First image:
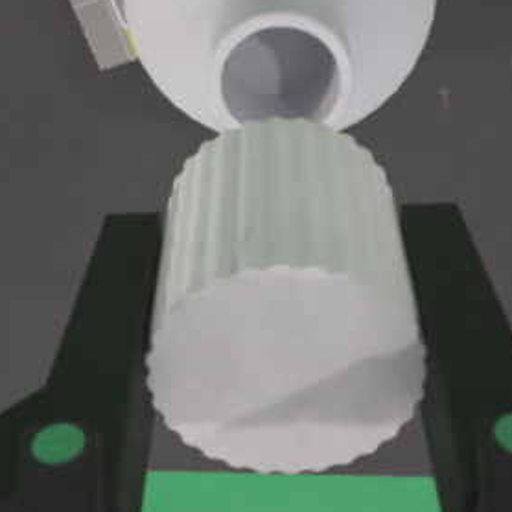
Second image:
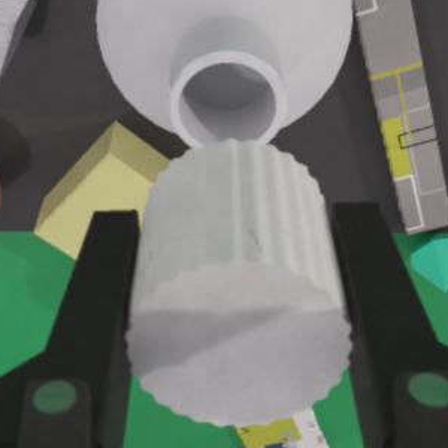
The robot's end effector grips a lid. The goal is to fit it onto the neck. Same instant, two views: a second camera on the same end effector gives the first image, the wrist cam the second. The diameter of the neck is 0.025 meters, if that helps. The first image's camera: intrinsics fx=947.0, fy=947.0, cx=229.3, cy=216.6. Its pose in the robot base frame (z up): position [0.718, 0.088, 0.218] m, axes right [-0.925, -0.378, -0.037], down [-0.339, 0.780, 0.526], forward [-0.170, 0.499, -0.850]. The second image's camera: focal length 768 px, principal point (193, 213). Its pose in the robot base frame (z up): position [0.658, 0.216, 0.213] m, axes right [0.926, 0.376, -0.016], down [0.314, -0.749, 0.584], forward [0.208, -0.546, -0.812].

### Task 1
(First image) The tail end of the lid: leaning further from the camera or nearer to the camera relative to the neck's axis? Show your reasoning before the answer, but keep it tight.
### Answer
Leading end at (280, 216)
30 mm back along its center line: (285, 372)
If it were straight, that would be at (283, 364)
The difference has a component of 7.5 px further from the camera
At about 7.19 px/mm, that's 7.5 / 7.19 = 1.0 mm
Its tail end leans asin(1.0 / 30) = 2° that way, so its leading end points nearer to the camera
Answer: Further

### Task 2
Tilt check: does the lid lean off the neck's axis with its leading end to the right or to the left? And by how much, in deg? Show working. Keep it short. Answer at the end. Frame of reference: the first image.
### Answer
Leading end at (280, 216)
30 mm back along its center line: (285, 372)
If it were straight, that would be at (283, 364)
The difference has a component of 2.5 px to the right
At about 9.4 px/mm, that's 2.5 / 9.4 = 0.3 mm
Its tail end leans asin(0.3 / 30) = 1° that way, so its leading end points to the left
Answer: Left, 1°

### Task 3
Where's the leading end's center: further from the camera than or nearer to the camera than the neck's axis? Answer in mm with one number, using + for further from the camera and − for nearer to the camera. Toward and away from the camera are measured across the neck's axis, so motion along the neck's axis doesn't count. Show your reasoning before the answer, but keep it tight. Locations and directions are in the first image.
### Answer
The first image: leading end at (280, 216), neck at (280, 84)
The second image: leading end at (234, 218), neck at (227, 107)
Let g be the gap along the axis, d the offset away from the first image's camera, and s the offset to the right in the first image
s ≈ -0.4 mm
In the first image it looks 17.4 mm out along the axis: 0.4 g + 0.92 d = 17.4
In the second image it looks 18.2 mm out along the axis: 0.47 g - 0.88 d - 0.01 s = 18.2
Solving: g = 40.9 mm, d = 1.1 mm
Answer: +1.1

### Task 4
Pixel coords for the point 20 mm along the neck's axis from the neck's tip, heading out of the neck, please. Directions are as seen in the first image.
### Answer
(281, 137)

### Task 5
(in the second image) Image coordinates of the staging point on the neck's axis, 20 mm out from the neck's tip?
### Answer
(229, 157)

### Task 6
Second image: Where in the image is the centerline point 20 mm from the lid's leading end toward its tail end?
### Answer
(236, 297)

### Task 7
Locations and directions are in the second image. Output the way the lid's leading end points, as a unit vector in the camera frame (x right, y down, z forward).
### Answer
[0.03, -0.56, 0.83]

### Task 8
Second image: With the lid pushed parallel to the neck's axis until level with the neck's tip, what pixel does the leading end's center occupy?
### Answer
(228, 103)

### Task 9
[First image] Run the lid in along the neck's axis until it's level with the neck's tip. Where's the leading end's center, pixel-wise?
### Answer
(278, 89)
